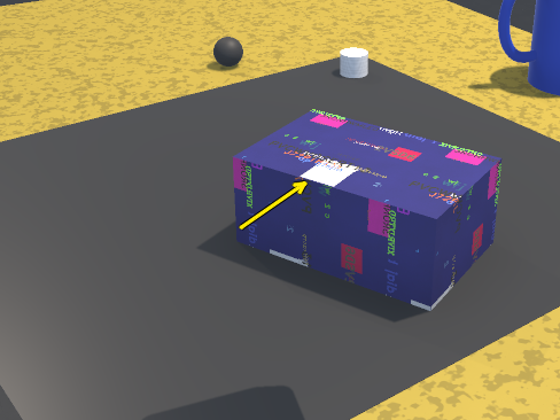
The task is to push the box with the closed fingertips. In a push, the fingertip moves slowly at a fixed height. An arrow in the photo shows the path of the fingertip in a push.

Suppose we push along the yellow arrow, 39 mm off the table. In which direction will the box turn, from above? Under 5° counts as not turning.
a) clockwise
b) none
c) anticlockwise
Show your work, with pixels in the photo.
The push goes from (241, 227) to (304, 183).
In the photo, it goes mostly right.
The center of mass is at (366, 200). Projected to the push's height, it's at (366, 186).
The push's line passes above the center of mass.
Pushing right, above the center of mass, turns it clockwise.
Answer: a
